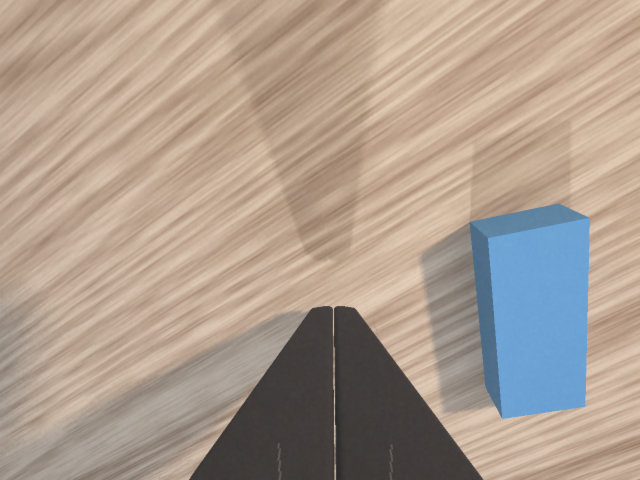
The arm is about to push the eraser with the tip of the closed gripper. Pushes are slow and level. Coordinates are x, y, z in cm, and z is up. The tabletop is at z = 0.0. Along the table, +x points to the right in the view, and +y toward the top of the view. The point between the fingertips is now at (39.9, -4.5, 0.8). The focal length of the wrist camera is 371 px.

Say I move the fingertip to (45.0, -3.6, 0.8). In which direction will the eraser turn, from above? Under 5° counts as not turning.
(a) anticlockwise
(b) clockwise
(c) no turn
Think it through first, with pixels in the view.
The push goes from (333, 311) to (543, 283).
In the view, it goes mostly right.
The center of mass is at (529, 316). Projected to the push's height, it's at (532, 320).
The push's line passes above the center of mass.
Pushing right, above the center of mass, turns it clockwise.
Answer: b

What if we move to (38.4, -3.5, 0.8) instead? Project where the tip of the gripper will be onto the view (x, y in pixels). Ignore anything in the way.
(272, 275)
